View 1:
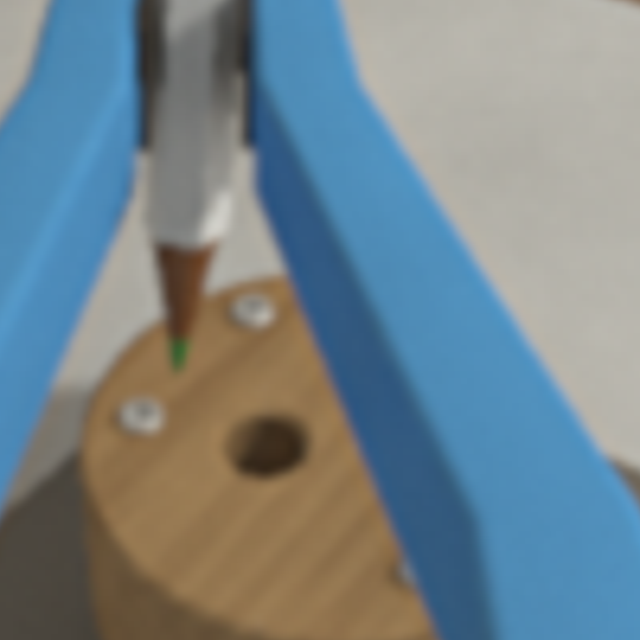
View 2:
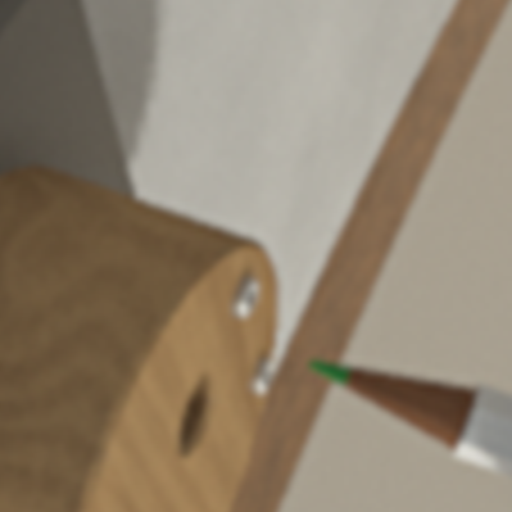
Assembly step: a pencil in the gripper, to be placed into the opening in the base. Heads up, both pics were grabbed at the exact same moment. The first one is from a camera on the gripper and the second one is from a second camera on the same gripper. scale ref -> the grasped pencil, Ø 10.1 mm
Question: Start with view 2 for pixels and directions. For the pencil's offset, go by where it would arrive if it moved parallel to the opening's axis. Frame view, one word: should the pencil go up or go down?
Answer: down

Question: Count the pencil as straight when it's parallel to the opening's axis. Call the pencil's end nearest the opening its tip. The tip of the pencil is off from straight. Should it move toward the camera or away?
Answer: away
